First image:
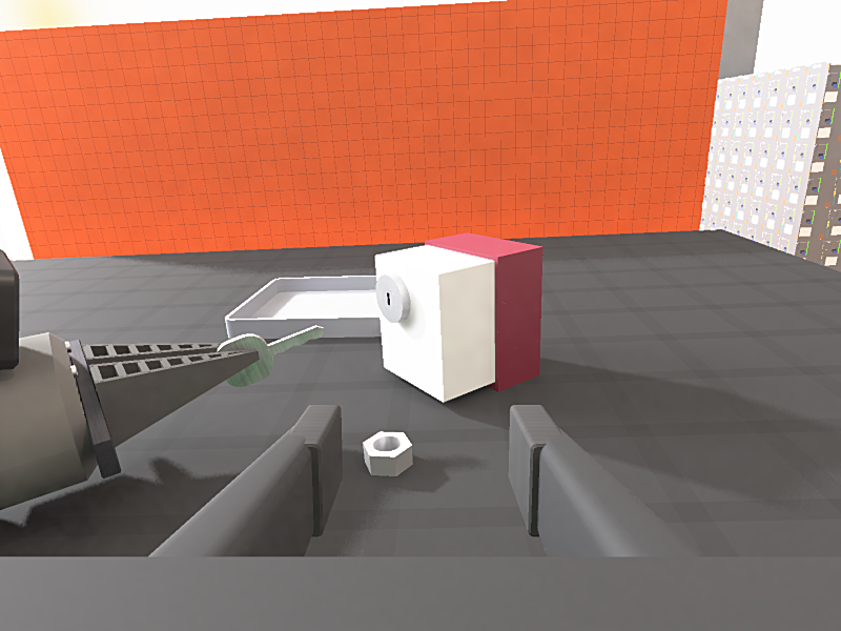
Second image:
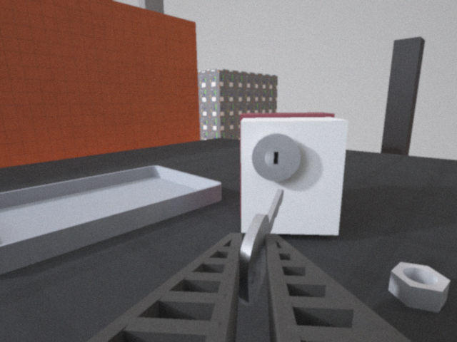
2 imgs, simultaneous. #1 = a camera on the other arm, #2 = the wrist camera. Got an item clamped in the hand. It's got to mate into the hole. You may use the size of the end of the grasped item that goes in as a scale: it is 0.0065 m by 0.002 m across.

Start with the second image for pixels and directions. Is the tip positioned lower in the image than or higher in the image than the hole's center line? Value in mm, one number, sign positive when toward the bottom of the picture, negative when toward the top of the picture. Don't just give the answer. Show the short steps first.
Tip at [281, 192], hole at [275, 158]
Gap along the axis ≈ 39.3 mm
Pushed straight in, it lands at [275, 171]
Its miss has a component of 13.1 px toward the bottom of the picture
Scale that way ≈ 1.73 px/mm
Offset = 13.1 / 1.73 = 7.6 mm
Answer: 7.6
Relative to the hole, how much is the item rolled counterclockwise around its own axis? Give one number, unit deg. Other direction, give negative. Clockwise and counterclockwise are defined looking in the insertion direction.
0
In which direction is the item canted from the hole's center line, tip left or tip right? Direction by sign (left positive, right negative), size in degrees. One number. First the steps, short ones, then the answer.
Tip at [281, 192]
50 mm back along its center line: [247, 279]
If it were straight, that would be at [299, 249]
The difference has a component of 49.6 px left
At about 3.66 px/mm, that's 49.6 / 3.66 = 13.6 mm
Its tail end leans asin(13.6 / 50) = 16° that way, so its tip points right
Answer: -16
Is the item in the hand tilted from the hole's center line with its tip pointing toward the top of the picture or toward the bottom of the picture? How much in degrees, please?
Up, 14°
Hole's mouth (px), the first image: [388, 299]
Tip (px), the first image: [324, 329]
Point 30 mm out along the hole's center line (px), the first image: [339, 311]
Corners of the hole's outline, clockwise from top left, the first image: [386, 292], [389, 293], [390, 305], [387, 304]
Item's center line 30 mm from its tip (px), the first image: [267, 352]
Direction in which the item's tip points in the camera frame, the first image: [0.90, -0.37, 0.21]
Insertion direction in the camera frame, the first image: [0.81, -0.23, 0.54]
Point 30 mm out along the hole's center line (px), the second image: [280, 170]
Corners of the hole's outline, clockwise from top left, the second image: [273, 151], [278, 151], [278, 164], [273, 164]
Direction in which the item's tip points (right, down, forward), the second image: [0.35, -0.45, 0.82]
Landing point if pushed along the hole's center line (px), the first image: [389, 312]
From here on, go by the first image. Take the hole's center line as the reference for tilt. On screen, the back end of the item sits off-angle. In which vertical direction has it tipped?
Down
